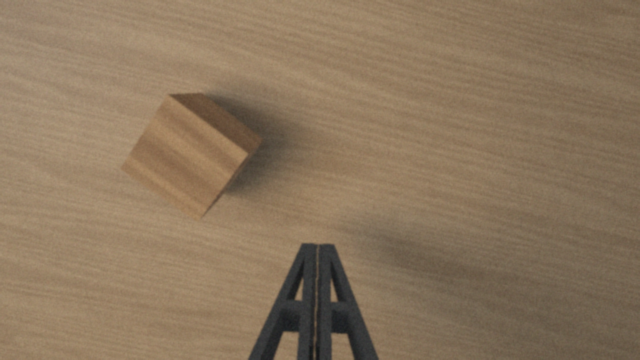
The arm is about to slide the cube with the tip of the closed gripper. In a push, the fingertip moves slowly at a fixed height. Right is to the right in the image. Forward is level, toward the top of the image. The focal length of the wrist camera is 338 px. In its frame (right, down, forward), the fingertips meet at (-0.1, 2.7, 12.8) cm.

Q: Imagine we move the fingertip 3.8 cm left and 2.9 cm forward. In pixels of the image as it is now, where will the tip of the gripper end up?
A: (211, 175)

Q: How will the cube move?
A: It slides along with almost no turn.
